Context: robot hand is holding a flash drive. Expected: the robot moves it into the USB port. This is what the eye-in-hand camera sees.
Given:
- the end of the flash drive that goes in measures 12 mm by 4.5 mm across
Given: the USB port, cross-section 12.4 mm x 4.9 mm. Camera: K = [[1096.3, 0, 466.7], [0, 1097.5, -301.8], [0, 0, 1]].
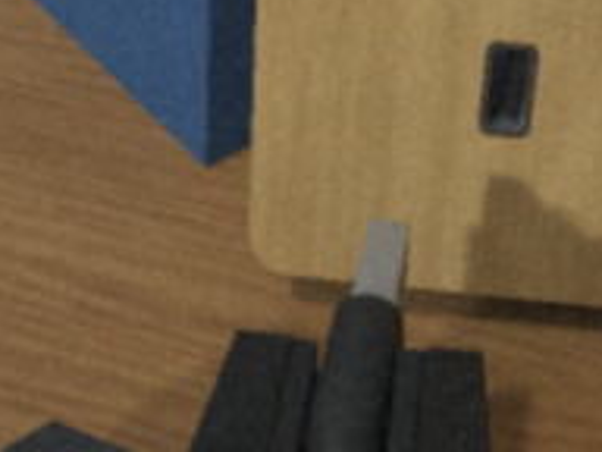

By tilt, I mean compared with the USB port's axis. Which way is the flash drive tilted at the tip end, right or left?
Right

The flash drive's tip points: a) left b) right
b

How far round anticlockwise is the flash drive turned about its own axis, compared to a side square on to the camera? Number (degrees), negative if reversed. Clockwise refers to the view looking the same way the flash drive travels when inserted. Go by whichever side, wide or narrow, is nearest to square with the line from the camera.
7

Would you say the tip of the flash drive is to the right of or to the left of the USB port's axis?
Left

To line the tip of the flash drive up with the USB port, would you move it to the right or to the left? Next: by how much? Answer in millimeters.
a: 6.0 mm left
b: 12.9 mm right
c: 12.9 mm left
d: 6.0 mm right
b

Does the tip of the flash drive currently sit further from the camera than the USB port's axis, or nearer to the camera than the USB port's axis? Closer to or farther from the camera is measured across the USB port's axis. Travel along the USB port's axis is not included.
Further

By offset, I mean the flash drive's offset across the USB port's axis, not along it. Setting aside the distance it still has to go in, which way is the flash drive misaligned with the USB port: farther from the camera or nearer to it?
Farther

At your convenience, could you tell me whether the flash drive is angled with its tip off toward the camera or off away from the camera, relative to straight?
Toward
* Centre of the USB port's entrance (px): [508, 90]
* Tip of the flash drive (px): [388, 260]
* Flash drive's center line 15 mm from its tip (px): [362, 385]
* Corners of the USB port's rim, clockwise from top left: [493, 47], [532, 51], [522, 132], [485, 128]
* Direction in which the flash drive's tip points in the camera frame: [0.10, -0.34, 0.93]
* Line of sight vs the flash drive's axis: 48 degrees
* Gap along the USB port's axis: 23.8 mm
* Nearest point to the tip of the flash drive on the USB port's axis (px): [507, 227]
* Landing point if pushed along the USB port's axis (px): [407, 120]
